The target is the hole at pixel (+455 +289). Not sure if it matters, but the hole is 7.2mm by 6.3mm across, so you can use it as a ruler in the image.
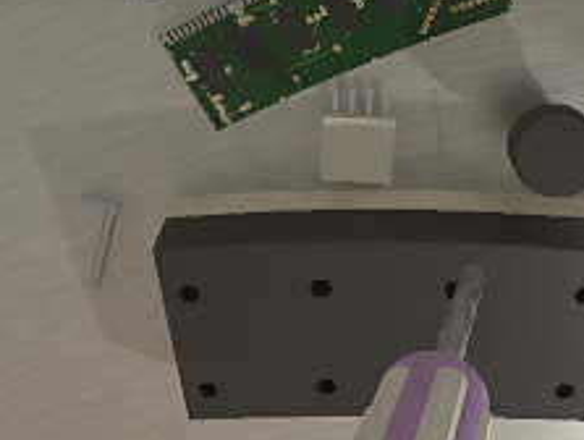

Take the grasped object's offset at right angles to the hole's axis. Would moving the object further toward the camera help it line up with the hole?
No

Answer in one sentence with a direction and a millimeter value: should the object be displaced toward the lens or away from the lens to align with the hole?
It should be displaced 12.6 mm away from the lens.

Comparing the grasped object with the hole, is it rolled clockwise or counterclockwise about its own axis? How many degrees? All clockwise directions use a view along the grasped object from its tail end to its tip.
Hard to tell from this view: somewhere between 17 degrees clockwise and 17 degrees counterclockwise. A closer look or another angle would help.

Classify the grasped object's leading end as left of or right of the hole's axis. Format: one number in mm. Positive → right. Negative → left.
5.8

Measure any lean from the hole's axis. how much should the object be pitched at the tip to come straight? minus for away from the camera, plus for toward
+14°

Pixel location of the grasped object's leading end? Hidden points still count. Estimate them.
[473, 274]

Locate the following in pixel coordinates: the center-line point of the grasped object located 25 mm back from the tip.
[463, 307]

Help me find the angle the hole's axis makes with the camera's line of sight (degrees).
33

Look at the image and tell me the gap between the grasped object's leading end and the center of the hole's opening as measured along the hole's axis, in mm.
12.6

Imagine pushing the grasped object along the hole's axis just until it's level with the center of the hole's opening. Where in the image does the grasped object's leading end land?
[469, 251]

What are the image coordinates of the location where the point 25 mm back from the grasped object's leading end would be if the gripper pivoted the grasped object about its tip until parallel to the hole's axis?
[482, 326]

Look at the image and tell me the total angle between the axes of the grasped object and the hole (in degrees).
17
